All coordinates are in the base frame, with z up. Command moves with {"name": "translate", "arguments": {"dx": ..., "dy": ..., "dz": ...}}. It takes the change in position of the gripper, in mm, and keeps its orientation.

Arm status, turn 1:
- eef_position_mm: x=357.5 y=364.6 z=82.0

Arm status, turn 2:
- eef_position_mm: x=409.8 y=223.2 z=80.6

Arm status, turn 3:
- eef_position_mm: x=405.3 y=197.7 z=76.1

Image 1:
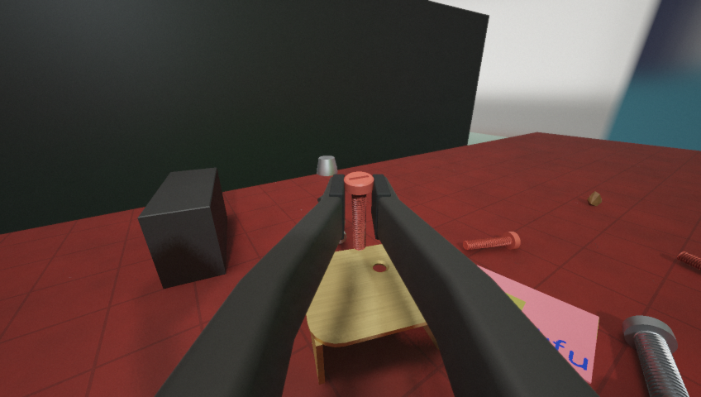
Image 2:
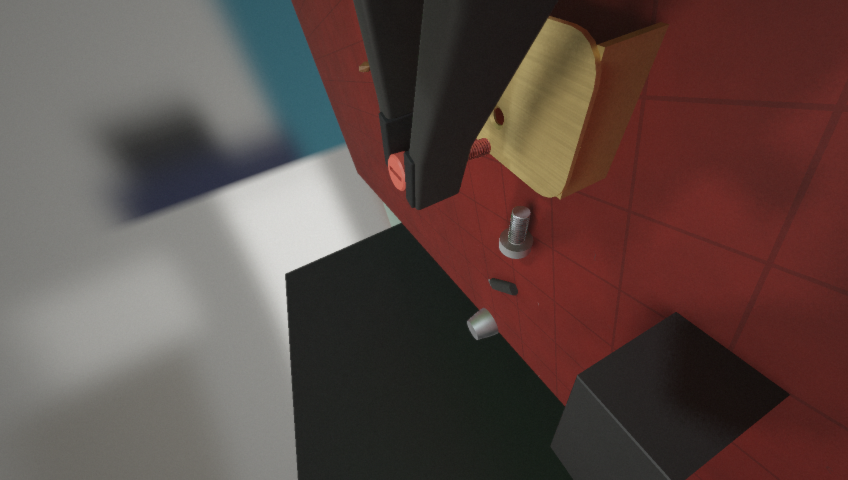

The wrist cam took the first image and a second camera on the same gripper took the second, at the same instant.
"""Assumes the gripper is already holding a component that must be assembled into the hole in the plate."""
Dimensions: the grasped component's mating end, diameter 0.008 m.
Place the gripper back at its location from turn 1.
{"name": "translate", "arguments": {"dx": -47.8, "dy": 166.9, "dz": 5.9}}
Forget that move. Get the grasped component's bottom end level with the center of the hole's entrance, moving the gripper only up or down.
{"name": "translate", "arguments": {"dx": 0.0, "dy": 0.0, "dz": -14.1}}
